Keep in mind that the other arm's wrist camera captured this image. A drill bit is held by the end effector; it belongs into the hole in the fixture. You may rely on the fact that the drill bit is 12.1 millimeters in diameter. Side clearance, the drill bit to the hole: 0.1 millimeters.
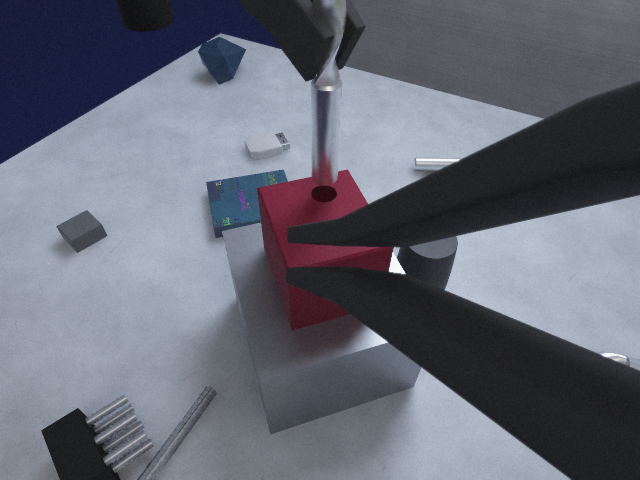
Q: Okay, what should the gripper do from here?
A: It's lined up and straight, so slide it straight in.
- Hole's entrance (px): [324, 193]
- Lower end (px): [324, 179]
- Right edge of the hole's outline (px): [336, 193]
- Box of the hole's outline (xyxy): [311, 185, 336, 202]
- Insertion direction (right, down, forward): [-0.01, 0.68, 0.74]
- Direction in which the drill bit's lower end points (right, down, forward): [-0.01, 0.68, 0.74]
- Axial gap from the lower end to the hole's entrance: 8.8 mm
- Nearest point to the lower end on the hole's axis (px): [324, 179]
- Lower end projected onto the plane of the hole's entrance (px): [324, 193]
